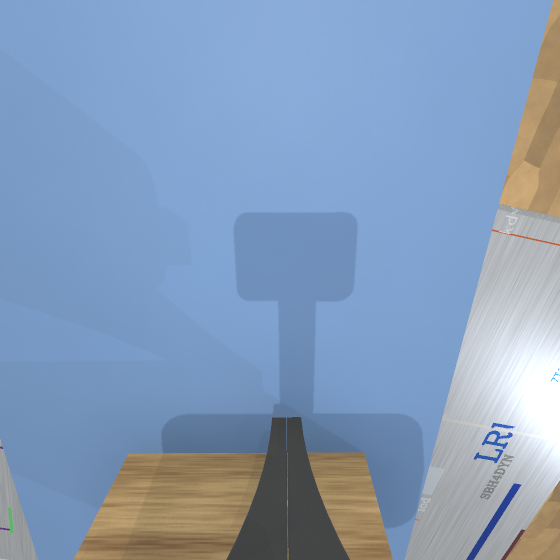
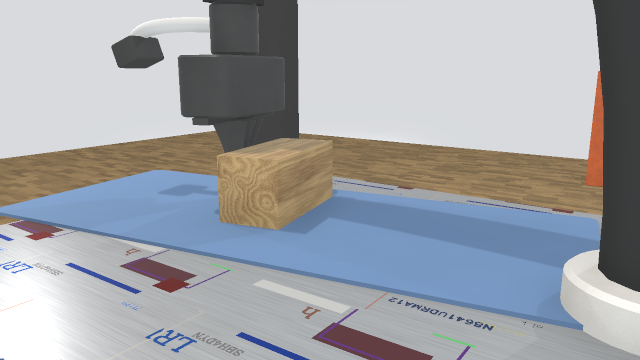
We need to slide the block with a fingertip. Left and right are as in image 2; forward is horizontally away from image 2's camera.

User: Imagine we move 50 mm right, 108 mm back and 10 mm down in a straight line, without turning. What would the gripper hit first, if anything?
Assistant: The block
